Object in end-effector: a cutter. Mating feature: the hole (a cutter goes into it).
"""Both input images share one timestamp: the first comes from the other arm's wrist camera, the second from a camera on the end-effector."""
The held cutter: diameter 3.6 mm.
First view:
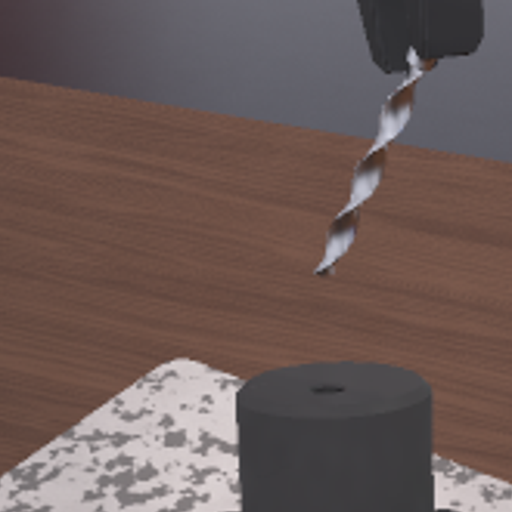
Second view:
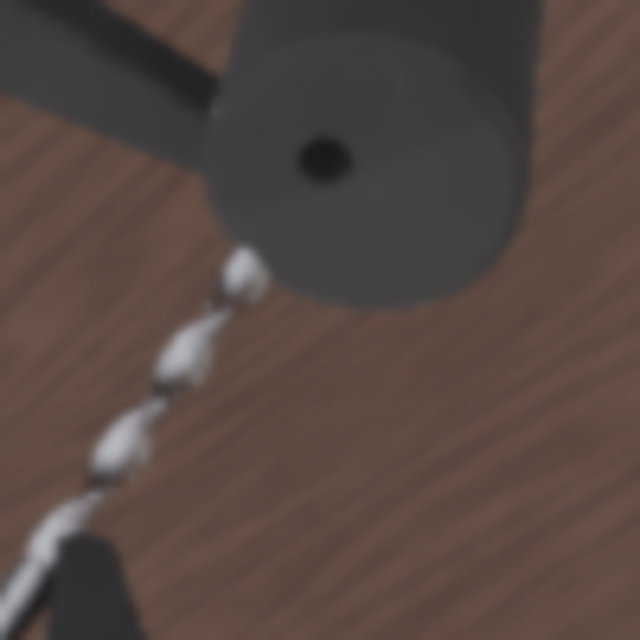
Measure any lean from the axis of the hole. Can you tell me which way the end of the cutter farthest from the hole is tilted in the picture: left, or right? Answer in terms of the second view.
Left
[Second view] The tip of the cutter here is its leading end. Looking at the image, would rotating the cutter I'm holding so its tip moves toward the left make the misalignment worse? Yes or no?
No
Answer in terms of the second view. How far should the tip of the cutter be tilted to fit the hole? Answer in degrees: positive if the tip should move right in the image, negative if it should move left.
-19.1°
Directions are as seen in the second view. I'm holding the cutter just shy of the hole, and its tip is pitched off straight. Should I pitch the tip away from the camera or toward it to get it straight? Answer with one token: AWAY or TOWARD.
AWAY
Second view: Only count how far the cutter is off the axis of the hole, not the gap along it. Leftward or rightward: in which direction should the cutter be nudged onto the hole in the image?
Rightward
